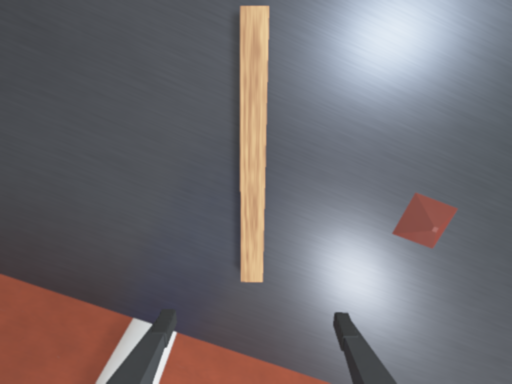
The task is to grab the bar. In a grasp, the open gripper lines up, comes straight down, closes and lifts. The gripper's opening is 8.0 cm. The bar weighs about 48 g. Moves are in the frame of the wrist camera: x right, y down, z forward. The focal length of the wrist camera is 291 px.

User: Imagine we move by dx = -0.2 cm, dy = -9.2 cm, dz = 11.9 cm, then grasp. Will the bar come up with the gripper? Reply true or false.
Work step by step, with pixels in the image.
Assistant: Open fingertips: (209, 161) and (296, 162)
Their height above the table: 0.7 cm
Way in: clear.
The fingers overlap it by 0.7 cm from their tips.
Width at the pads: 2.1 cm
Once gripped, the pads press on it head-on.
Weight: about 48 g
Center of mass: (253, 162), 0.0 cm horizontally from the middle of where it's gripped
The pads can hold that.
Answer: true
